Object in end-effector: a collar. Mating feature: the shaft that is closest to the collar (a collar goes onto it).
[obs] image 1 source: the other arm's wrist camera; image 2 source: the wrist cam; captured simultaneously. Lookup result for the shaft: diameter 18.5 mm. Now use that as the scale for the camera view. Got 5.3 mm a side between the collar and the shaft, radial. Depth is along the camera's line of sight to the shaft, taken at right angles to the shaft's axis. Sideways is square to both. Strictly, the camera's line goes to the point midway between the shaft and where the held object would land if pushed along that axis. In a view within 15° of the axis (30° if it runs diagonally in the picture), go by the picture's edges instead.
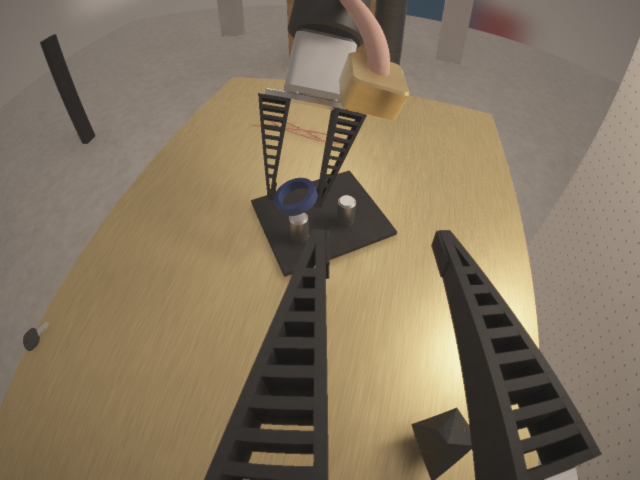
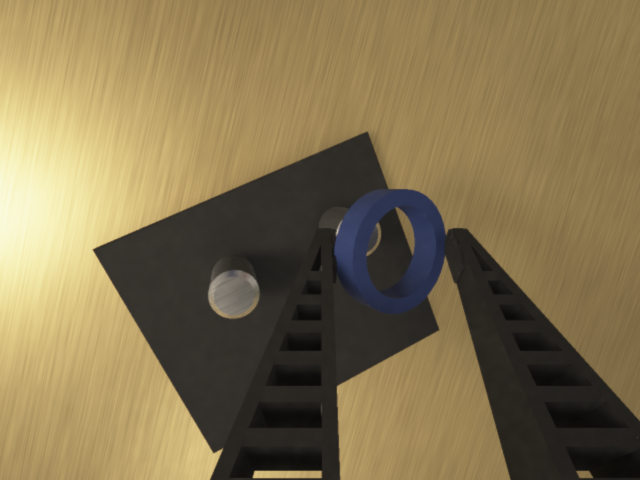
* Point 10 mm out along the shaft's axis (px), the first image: (297, 209)
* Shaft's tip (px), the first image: (298, 216)
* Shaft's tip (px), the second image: (360, 235)
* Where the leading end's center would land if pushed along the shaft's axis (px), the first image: (298, 215)
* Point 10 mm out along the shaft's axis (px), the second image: (370, 239)
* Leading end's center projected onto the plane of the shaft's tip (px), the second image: (360, 238)
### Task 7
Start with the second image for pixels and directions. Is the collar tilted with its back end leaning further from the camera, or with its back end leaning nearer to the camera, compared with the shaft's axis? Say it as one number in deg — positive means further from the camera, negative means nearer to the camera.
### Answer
16
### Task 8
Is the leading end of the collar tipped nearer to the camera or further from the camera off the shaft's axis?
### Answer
Nearer
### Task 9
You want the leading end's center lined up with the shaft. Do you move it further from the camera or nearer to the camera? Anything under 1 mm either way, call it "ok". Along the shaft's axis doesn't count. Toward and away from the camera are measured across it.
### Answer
ok
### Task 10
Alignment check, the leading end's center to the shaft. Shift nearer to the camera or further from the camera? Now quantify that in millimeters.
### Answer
0.5 mm nearer
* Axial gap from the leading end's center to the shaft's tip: 21.0 mm
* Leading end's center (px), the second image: (382, 248)
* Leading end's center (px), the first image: (297, 199)
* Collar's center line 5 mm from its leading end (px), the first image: (295, 196)
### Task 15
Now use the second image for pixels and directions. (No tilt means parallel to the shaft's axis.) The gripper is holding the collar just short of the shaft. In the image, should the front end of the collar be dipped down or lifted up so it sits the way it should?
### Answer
up
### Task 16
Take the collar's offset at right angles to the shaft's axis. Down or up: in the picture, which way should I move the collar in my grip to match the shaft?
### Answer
up
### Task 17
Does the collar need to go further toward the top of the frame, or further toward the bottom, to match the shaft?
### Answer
Further toward the top
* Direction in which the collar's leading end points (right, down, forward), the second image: [-0.52, -0.13, 0.84]
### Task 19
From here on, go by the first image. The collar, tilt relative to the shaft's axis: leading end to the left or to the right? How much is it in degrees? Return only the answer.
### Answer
17° right
